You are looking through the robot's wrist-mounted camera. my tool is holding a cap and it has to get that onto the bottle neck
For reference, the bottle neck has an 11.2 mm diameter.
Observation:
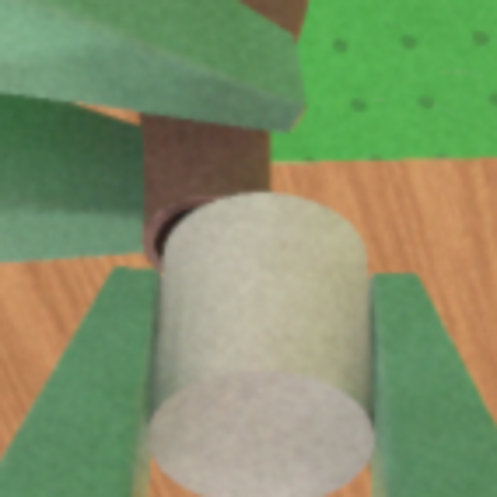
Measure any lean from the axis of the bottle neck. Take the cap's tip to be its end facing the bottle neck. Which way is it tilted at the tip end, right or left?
right

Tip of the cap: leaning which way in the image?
Right

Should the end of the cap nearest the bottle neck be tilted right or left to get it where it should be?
left

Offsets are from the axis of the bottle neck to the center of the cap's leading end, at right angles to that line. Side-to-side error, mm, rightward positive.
5 mm
